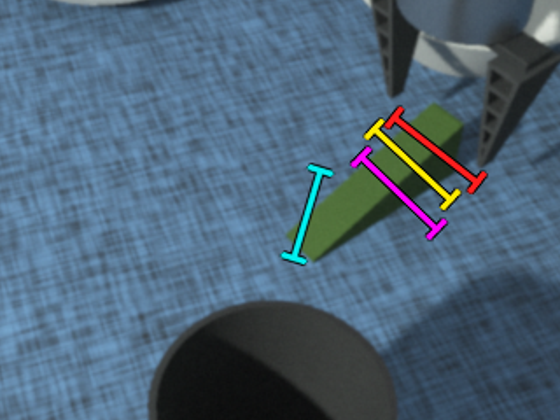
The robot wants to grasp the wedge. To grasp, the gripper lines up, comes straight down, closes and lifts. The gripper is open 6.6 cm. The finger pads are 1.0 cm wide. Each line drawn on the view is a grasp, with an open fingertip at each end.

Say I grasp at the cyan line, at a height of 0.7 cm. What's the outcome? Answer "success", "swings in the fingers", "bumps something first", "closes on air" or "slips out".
slips out
